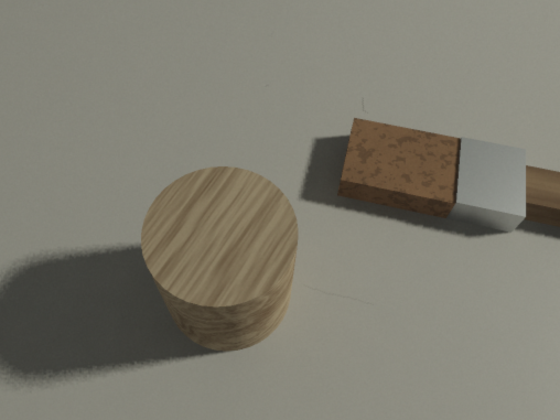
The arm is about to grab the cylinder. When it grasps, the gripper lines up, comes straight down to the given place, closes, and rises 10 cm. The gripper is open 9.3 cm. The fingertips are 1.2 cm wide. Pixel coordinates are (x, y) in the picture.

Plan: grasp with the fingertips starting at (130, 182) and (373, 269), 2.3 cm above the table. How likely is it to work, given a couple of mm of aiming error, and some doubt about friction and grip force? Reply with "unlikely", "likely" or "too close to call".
too close to call
